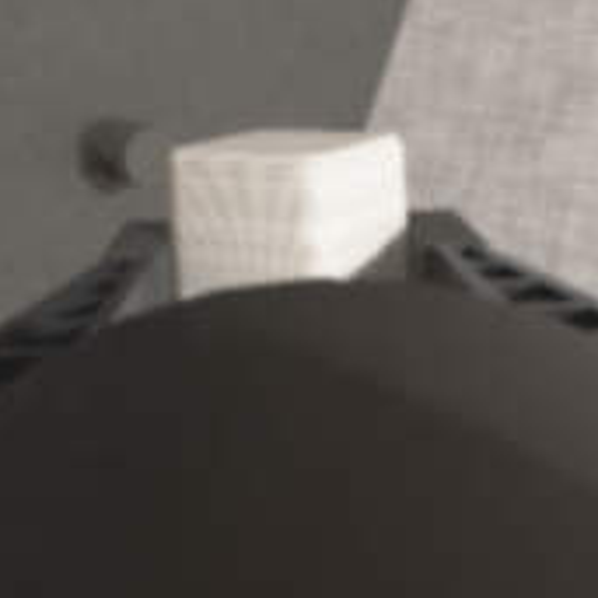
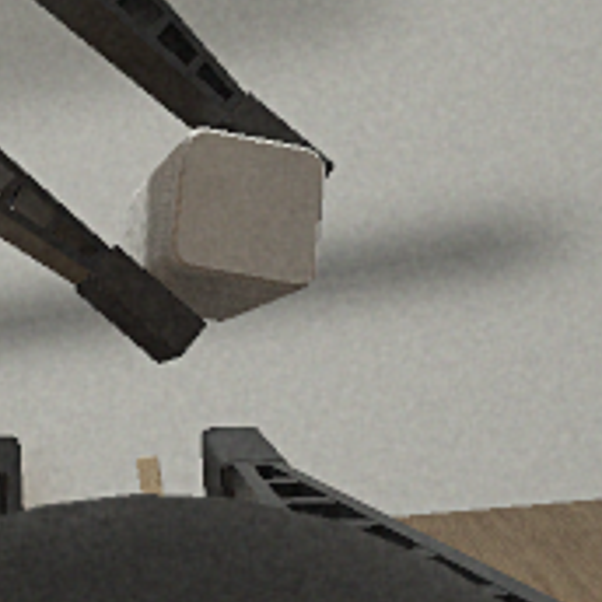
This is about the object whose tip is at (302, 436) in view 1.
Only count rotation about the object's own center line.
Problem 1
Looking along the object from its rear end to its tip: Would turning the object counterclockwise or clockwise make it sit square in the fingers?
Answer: counterclockwise

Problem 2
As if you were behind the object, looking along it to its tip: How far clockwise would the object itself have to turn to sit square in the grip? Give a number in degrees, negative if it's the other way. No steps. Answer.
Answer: -32
